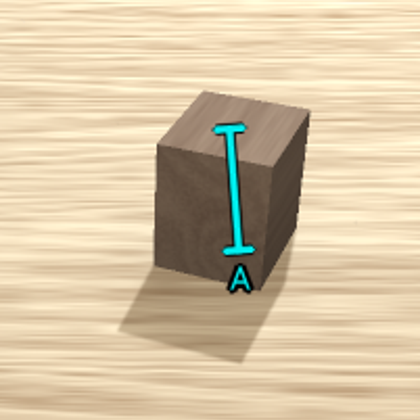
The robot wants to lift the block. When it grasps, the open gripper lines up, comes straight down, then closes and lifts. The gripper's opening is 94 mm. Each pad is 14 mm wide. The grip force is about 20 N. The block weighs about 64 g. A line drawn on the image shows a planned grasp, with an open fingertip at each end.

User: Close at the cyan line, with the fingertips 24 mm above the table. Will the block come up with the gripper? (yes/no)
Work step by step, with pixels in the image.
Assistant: Open fingertips: (238, 250) and (229, 128)
Way in: clear.
The fingers overlap it by 28 mm from their tips.
Width at the pads: 54 mm
Once gripped, the pads press on it about 15° from head-on.
Weight: about 64 g
Center of mass: (230, 188), 1 mm horizontally from the middle of where it's gripped
The pads can hold that.
Answer: yes
